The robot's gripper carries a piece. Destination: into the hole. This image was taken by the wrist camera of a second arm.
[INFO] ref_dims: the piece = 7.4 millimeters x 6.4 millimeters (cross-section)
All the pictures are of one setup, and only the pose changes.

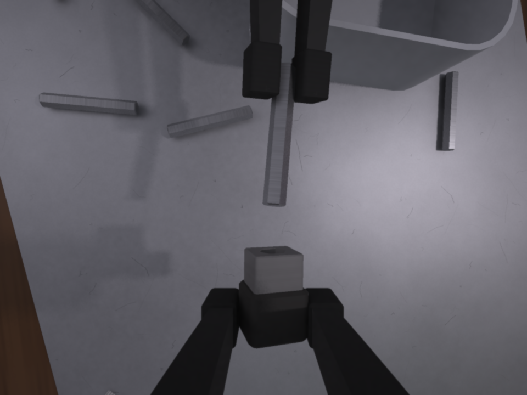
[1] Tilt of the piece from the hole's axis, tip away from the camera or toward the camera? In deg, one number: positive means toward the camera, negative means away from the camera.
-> +9
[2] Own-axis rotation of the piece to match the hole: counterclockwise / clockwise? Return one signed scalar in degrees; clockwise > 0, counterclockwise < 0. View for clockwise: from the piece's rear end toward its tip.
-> -23

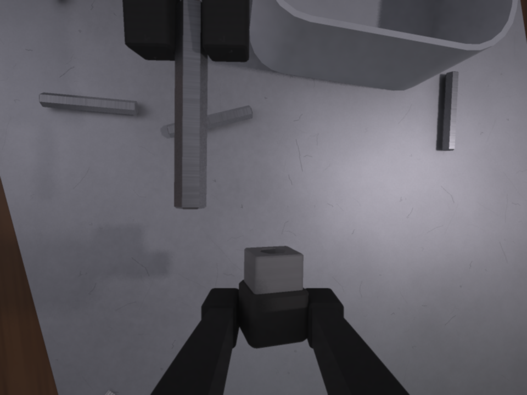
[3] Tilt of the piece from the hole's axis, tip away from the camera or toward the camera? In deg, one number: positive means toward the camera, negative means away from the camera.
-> 0
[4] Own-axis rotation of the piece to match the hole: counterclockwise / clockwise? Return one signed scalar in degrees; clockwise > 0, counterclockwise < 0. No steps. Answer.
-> -3

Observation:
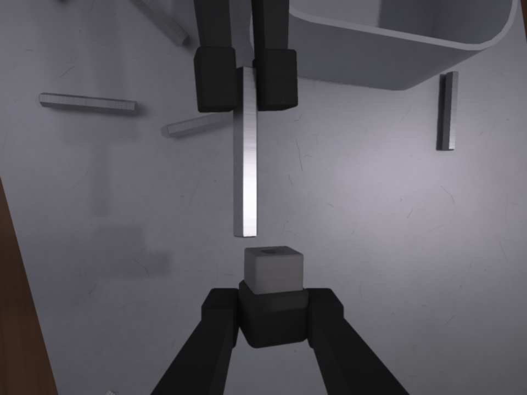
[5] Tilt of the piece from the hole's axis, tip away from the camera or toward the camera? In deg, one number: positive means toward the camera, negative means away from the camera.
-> +2
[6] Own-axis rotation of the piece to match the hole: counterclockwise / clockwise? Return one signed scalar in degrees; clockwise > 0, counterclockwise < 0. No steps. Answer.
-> +7

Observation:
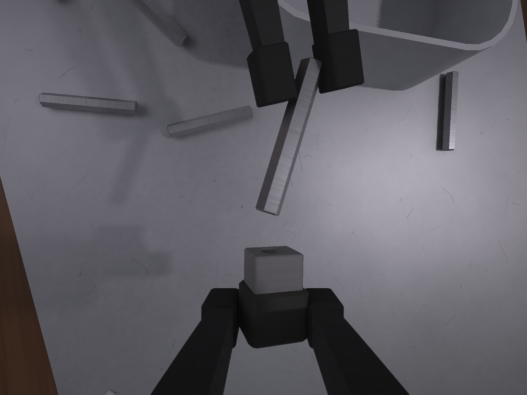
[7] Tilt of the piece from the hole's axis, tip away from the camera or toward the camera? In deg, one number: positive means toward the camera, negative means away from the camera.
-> +6
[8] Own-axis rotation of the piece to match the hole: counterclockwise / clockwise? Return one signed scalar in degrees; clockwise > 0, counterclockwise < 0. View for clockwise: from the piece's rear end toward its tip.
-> -5

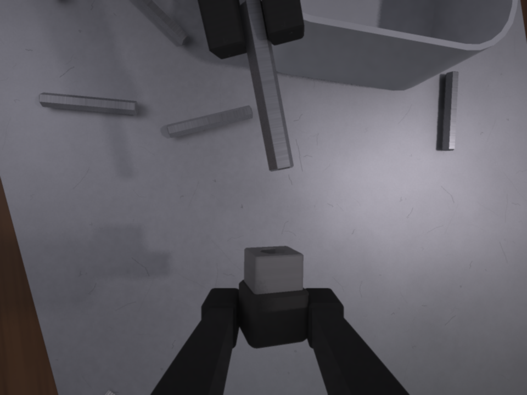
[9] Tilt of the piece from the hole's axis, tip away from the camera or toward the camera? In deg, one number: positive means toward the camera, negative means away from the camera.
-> -3
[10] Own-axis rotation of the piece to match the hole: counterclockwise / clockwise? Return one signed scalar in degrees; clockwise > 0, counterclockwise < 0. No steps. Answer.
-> -8

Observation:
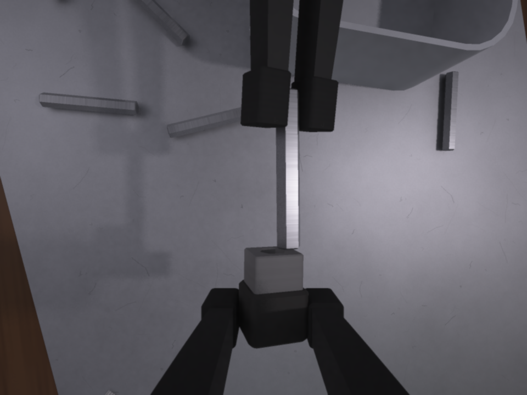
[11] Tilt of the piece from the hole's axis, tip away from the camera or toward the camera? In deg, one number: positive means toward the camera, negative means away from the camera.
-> +1
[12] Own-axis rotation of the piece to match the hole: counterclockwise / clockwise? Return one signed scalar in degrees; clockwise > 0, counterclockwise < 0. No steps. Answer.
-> -1

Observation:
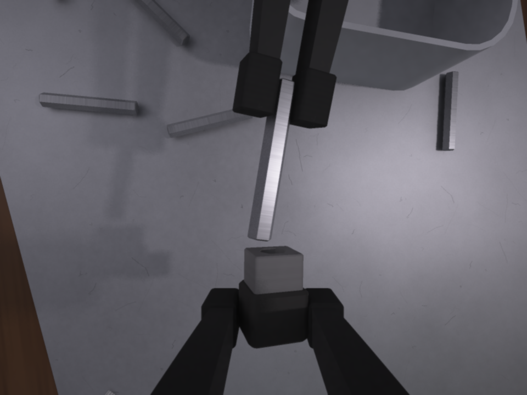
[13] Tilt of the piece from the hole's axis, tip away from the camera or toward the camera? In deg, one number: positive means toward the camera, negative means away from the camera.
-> +2
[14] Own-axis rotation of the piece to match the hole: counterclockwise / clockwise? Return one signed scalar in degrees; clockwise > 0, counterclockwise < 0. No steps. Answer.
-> +1

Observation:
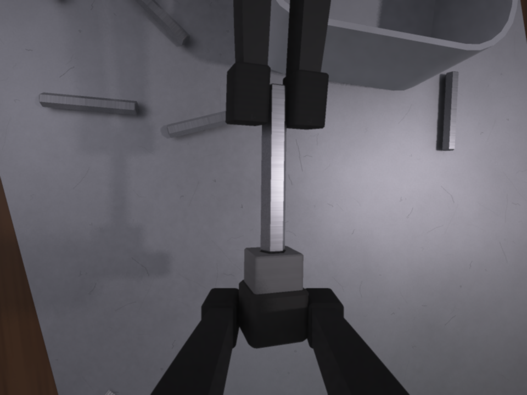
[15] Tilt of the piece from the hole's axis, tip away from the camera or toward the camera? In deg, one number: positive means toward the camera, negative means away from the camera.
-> 0
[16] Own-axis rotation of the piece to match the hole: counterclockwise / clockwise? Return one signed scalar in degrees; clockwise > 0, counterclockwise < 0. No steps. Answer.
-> 0
